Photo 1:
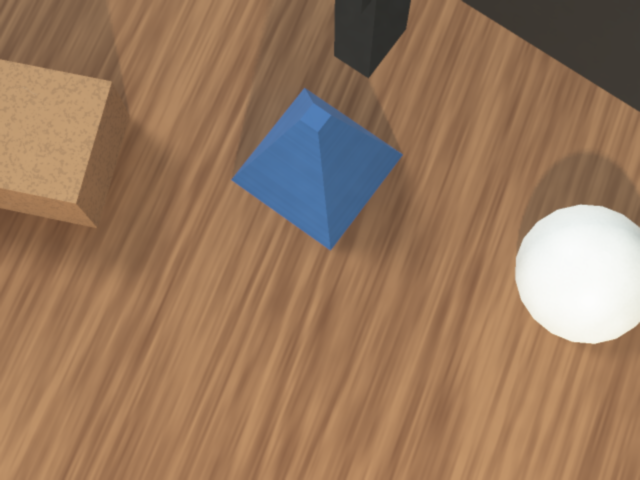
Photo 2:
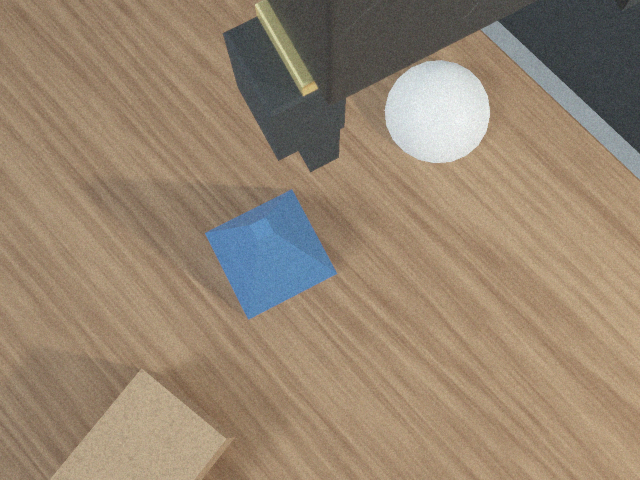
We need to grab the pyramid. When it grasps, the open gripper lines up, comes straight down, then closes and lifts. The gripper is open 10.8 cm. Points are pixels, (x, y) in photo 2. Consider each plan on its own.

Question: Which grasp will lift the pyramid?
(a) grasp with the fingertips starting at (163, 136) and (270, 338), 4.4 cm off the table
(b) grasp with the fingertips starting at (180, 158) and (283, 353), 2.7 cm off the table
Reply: (b)

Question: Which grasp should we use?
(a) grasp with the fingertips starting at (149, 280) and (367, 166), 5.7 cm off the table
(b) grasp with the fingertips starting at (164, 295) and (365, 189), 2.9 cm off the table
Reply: (b)

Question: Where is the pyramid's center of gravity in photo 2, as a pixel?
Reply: (268, 246)
